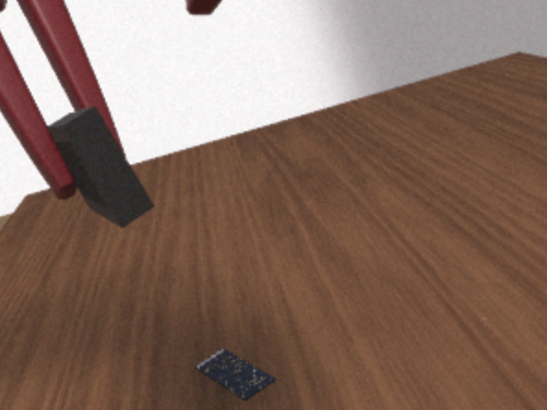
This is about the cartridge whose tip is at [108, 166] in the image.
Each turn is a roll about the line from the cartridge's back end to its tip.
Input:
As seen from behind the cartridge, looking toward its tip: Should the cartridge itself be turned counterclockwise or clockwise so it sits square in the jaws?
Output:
Counterclockwise
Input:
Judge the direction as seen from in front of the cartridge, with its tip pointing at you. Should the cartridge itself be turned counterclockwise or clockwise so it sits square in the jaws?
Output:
Clockwise
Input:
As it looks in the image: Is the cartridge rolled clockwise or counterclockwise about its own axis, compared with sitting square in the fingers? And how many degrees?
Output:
Counterclockwise, 8 degrees
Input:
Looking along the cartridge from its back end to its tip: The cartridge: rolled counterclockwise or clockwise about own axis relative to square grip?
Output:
Clockwise
